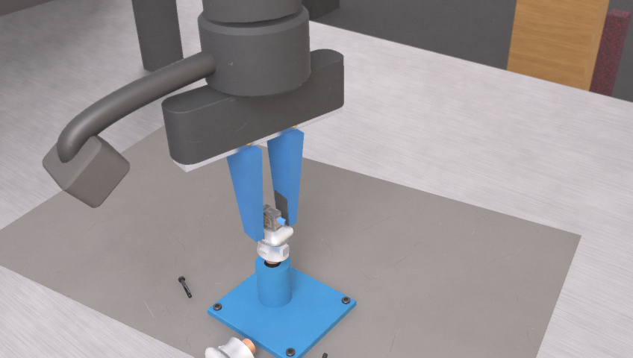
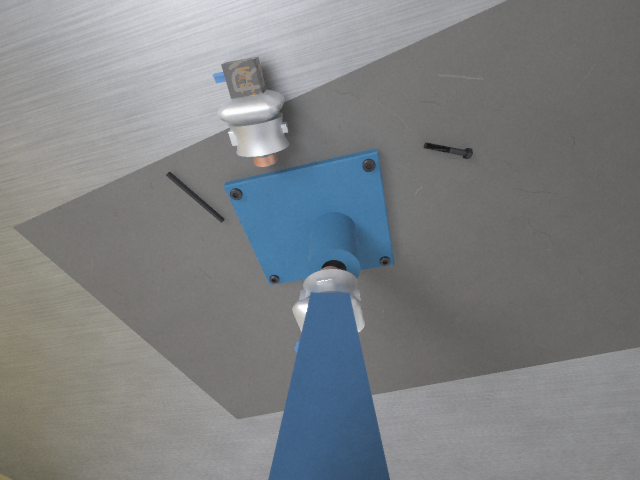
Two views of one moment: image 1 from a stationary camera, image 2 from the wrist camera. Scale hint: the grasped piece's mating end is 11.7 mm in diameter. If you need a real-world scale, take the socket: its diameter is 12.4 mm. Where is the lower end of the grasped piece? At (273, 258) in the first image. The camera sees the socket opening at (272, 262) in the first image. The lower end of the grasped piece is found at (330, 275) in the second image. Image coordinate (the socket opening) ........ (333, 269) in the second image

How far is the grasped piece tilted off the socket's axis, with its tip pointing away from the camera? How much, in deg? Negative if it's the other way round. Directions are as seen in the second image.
0
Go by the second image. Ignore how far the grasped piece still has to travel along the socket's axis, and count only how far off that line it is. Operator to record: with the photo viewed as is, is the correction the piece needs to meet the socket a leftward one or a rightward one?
Rightward
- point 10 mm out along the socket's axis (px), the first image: (271, 251)
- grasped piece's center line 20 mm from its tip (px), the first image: (271, 237)
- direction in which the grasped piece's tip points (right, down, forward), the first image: [0.02, 0.82, 0.57]
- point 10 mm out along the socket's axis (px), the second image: (333, 284)
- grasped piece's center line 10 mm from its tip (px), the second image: (330, 289)
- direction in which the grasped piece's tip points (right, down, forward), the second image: [0.06, -0.58, 0.81]
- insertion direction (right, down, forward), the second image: [0.03, -0.59, 0.81]
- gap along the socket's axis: 4.1 mm
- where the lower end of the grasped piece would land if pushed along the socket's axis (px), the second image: (330, 269)
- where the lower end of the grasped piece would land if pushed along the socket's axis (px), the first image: (273, 263)
